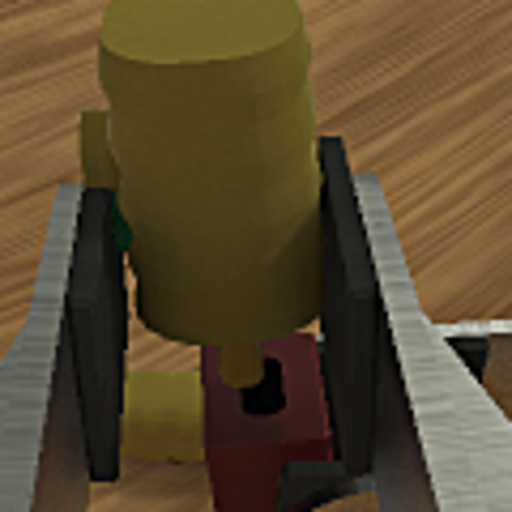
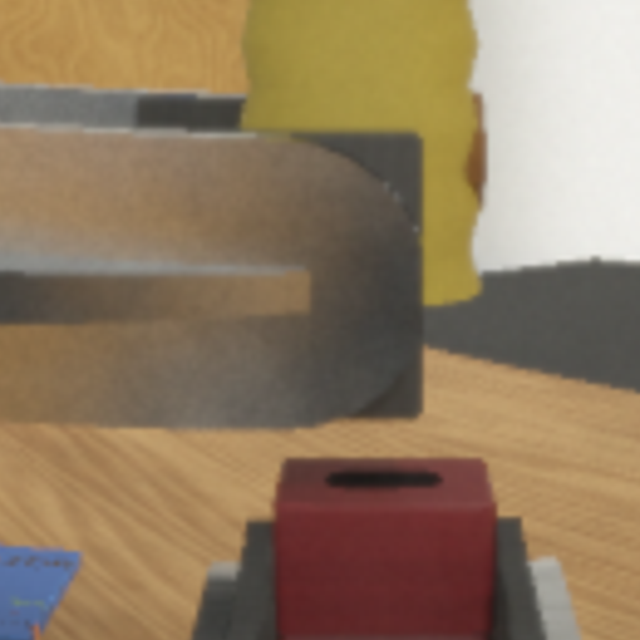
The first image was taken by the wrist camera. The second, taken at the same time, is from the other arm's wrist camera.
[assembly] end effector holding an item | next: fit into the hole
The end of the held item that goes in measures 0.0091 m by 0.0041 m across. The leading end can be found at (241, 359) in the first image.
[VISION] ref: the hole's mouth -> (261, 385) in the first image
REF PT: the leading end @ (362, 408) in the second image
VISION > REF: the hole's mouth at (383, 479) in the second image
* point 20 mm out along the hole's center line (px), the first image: (244, 240)
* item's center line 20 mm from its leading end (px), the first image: (221, 203)
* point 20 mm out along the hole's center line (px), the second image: (382, 242)
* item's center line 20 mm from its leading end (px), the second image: (360, 169)
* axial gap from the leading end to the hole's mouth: 5.8 mm
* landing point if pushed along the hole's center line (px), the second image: (362, 473)
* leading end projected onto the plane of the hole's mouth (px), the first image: (246, 397)

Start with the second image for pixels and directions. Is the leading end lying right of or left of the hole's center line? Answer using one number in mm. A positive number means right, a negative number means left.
-1.7

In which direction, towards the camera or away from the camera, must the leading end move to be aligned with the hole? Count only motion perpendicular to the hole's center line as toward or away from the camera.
towards

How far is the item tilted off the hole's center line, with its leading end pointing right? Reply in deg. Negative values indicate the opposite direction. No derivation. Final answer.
0

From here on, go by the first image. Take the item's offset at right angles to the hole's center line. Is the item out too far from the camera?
No

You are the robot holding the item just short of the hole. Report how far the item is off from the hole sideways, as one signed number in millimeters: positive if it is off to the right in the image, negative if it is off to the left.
-1.6 mm

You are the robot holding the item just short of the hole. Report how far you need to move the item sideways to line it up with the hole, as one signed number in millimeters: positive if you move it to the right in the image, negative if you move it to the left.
+1.6 mm
